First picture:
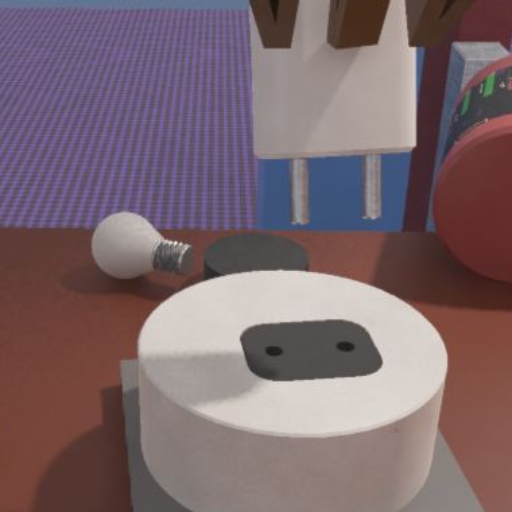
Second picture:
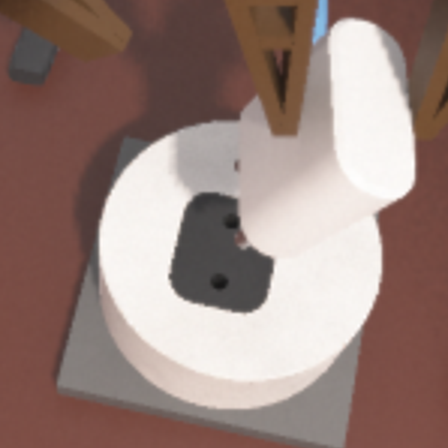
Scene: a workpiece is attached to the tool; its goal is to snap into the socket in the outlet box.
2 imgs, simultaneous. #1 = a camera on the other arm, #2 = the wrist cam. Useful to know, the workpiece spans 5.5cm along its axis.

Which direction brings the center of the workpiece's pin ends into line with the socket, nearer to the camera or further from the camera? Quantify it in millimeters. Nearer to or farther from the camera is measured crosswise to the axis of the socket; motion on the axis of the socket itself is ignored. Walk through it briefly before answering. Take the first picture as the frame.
The first picture: tip at [336, 220], socket at [309, 348]
The second picture: tip at [241, 203], socket at [225, 251]
Let g be the gap along the axis, d the offset away from the first picture's camera, and s the offset to the right in the first picture
s ≈ 3.9 mm
In the first picture it looks 31.2 mm out along the axis: 0.85 g + 0.53 d = 31.2
In the second picture it looks 0.1 mm across the axis (right is positive): 0.98 d - 0.19 s = 0.1
Solving: g = 36.2 mm, d = 0.9 mm
Final answer: 0.9 mm nearer
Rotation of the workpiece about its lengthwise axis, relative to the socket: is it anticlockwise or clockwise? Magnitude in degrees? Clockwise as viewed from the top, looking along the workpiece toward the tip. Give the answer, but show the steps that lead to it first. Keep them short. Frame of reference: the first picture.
Across its tip, its midline runs from [291, 224] to [379, 217]
Matched to the socket, that would run from [288, 223] to [383, 218]
So it's rolled about 12° anticlockwise
Final answer: 12° anticlockwise
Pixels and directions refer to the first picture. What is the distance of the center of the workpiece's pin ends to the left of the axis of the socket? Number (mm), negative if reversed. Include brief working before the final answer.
Tip at [336, 220], socket at [309, 348]
Gap along the axis ≈ 36.3 mm
Pushed straight in, it lands at [325, 348]
Its miss has a component of 15.1 px to the right
Scale that way ≈ 3.88 px/mm
Offset = 15.1 / 3.88 = 3.9 mm
Final answer: -3.9
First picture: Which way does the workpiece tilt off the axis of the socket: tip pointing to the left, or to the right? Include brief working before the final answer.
Tip at [336, 220]
30 mm back along its center line: [334, 92]
If it were straight, that would be at [346, 98]
The difference has a component of 12.5 px to the left
At about 4.41 px/mm, that's 12.5 / 4.41 = 2.8 mm
Its top leans asin(2.8 / 30) = 5° that way, so its tip points to the right
Final answer: Right
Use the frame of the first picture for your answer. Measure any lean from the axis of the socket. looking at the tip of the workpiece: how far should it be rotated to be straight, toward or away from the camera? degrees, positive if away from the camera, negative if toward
+19°
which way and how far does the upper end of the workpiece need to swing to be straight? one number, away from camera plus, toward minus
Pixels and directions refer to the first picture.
-19°
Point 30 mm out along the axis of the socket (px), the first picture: [317, 244]
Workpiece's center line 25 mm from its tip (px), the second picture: [294, 162]
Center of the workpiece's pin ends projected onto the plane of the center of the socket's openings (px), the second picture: [222, 263]
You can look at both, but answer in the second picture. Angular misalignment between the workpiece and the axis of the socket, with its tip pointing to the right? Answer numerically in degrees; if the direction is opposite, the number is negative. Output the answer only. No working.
-20
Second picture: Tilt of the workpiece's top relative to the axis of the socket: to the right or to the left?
Right
